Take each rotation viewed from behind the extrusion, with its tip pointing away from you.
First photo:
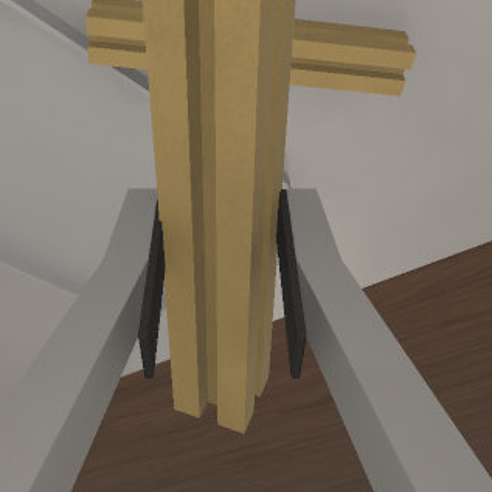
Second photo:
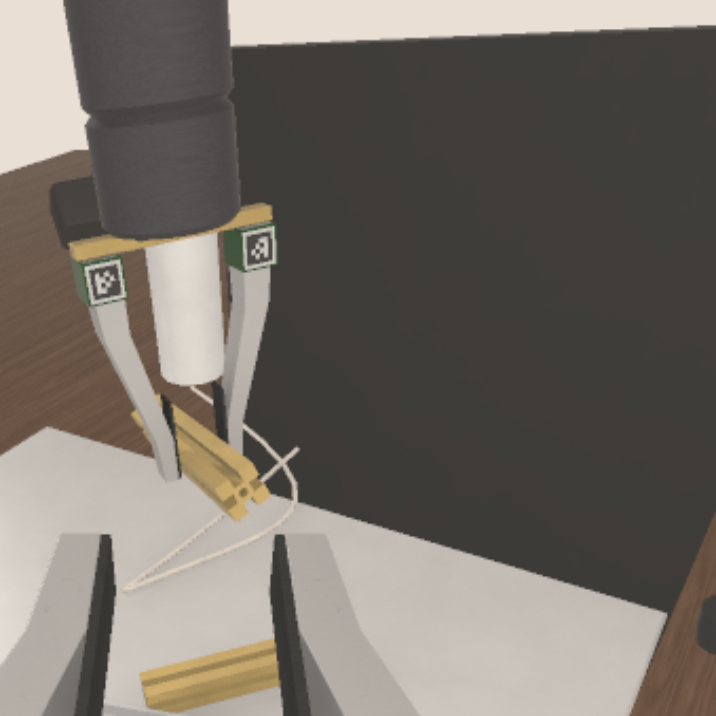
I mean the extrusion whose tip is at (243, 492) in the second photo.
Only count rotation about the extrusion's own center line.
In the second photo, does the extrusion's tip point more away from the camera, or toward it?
Toward
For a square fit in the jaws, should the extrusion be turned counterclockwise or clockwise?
Counterclockwise
